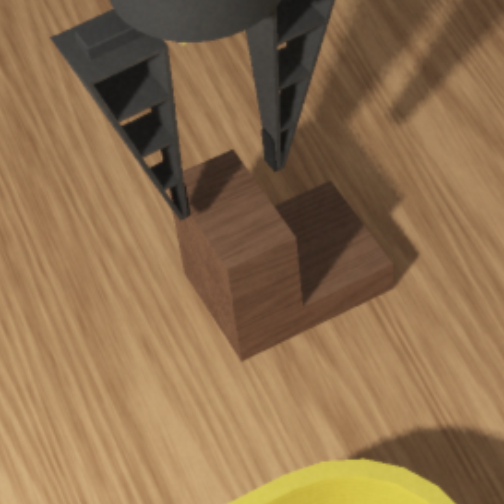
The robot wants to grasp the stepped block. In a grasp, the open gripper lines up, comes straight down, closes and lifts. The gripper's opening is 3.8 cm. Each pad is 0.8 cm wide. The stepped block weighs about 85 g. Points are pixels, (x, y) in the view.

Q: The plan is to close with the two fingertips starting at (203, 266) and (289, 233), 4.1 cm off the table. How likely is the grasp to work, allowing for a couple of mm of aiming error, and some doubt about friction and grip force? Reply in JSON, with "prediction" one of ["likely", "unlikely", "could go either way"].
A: {"prediction": "could go either way"}
